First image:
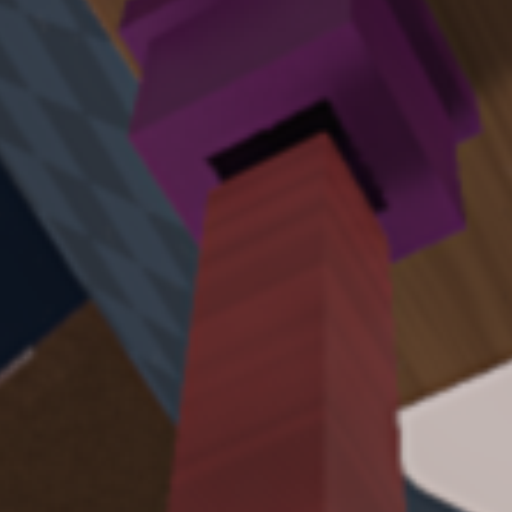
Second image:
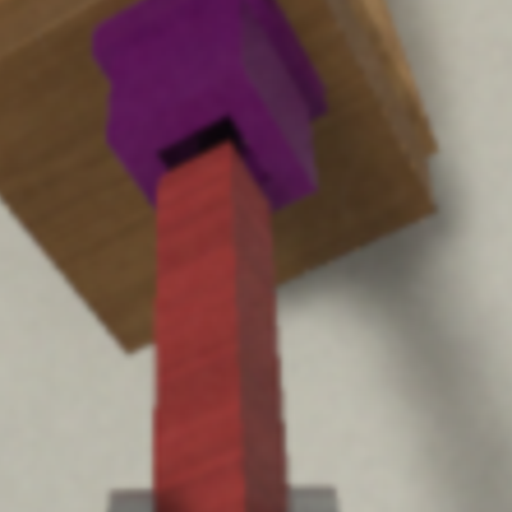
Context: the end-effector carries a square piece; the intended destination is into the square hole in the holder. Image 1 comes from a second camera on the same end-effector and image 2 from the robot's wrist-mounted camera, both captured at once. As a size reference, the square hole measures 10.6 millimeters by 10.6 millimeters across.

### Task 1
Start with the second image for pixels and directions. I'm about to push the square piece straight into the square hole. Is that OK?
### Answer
Yes. It's lined up and straight, so slide it straight in.
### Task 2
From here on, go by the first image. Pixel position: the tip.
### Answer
(298, 215)
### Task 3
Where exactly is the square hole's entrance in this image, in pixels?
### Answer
(299, 183)
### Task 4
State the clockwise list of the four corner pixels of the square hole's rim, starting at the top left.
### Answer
(207, 158), (326, 98), (390, 207), (273, 263)
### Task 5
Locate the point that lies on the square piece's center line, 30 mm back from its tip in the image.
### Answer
(292, 439)
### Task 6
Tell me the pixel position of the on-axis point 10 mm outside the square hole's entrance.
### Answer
(297, 244)
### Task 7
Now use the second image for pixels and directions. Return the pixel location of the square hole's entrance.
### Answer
(213, 166)
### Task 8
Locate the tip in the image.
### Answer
(214, 191)
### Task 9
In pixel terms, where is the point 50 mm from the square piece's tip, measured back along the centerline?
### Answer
(221, 483)
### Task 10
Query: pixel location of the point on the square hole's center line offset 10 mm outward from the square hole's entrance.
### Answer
(214, 213)
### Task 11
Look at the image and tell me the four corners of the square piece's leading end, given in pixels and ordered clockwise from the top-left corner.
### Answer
(158, 179), (229, 142), (269, 204), (199, 238)
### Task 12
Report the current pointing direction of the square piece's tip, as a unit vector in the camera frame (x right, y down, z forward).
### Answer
[-0.03, -0.75, 0.66]
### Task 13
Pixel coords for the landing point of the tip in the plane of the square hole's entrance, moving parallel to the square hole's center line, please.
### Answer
(213, 166)
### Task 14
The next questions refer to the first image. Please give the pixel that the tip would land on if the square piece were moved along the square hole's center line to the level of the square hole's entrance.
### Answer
(299, 183)
